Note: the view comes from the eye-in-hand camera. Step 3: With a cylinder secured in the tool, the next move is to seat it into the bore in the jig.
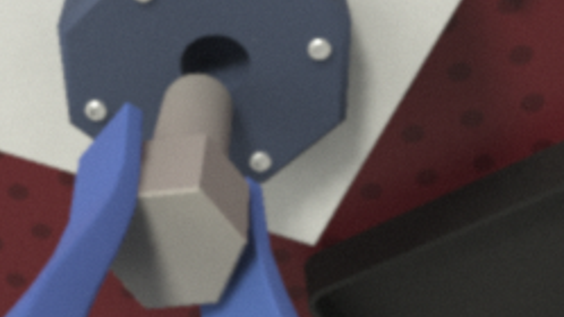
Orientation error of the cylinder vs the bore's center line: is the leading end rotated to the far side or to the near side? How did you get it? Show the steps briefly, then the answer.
If it were straight, the cylinder would be seen about 36° from end-on
It's seen about 23° from end-on
Its back end leans 36 - 23 = 13° to the near side, so its leading end points to the far side
Final answer: far side
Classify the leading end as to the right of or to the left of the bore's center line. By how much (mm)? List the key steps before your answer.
Leading end at (197, 106), bore at (215, 64)
Gap along the axis ≈ 5.2 mm
Pushed straight in, it lands at (198, 91)
Its miss has a component of 16.4 px left
Scale that way ≈ 4.95 px/mm
Offset = 16.4 / 4.95 = 3.3 mm
Final answer: 3.3 mm left
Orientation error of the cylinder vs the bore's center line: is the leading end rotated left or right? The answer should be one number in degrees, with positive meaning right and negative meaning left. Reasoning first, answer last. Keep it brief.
Leading end at (197, 106)
50 mm back along its center line: (174, 236)
If it were straight, that would be at (191, 298)
The difference has a component of 18.0 px left
At about 6.6 px/mm, that's 18.0 / 6.6 = 2.7 mm
Its back end leans asin(2.7 / 50) = 3° that way, so its leading end points right
Final answer: +3
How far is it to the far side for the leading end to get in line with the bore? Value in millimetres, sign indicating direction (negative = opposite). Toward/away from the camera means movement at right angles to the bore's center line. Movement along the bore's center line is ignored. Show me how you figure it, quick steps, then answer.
Leading end at (197, 106), bore at (215, 64)
Gap along the axis ≈ 5.2 mm
Pushed straight in, it lands at (198, 91)
Its miss has a component of 27.4 px to the far side
Scale that way ≈ 4.09 px/mm
Offset = 27.4 / 4.09 = 6.7 mm
Final answer: -6.7
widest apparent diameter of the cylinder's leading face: 70 px
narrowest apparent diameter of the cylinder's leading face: 64 px
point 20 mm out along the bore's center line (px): (214, 125)
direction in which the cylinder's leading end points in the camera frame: [0.10, -0.29, 0.95]
